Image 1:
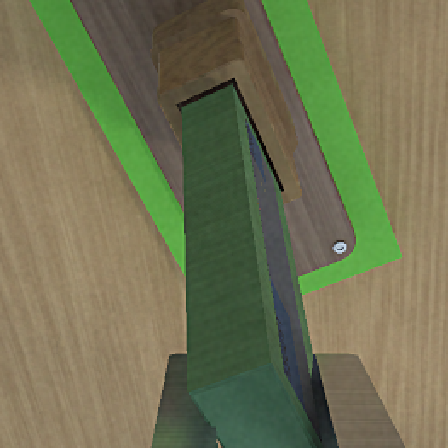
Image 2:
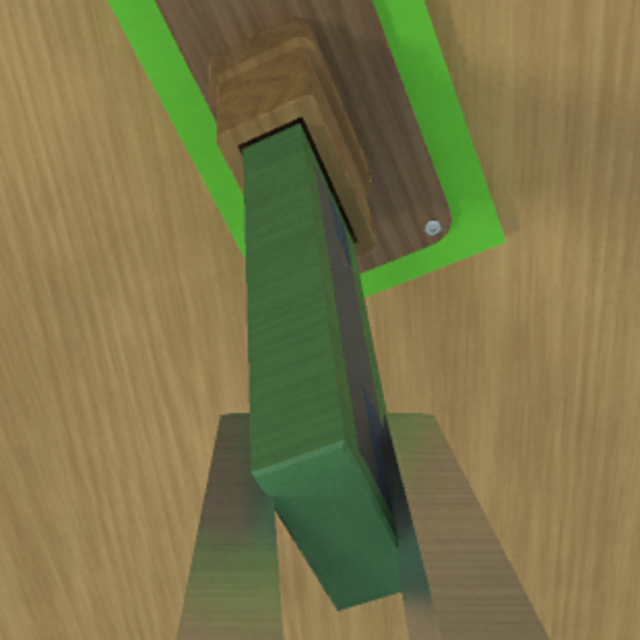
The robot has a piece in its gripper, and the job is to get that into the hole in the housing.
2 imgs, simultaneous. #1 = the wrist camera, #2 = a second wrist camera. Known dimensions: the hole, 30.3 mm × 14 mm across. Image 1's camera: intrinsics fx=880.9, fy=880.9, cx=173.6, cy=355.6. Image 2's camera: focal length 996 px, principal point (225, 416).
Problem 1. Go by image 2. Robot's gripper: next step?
It's lined up and straight, so push it straight in.
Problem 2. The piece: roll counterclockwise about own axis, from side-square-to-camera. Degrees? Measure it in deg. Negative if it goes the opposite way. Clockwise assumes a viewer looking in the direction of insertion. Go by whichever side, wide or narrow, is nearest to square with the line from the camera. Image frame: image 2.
17
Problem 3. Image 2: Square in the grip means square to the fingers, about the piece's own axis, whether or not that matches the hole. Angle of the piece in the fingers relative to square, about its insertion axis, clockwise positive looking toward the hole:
-26°
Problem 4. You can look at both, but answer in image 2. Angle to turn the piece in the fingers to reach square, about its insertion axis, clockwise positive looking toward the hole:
+26°
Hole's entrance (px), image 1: (232, 149)
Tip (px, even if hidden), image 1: (232, 149)
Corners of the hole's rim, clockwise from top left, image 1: (176, 104), (234, 77), (285, 190), (230, 213)
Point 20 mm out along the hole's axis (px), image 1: (237, 191)
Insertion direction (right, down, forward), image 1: [0.00, -0.63, 0.78]
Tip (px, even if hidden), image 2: (299, 195)
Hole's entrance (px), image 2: (299, 195)
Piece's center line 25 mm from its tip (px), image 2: (307, 257)
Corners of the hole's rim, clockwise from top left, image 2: (236, 145), (302, 116), (358, 241), (297, 266)
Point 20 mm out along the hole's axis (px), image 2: (305, 243)
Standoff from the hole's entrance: 0.0002 m
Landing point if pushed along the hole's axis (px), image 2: (299, 195)
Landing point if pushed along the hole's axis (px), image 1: (232, 148)
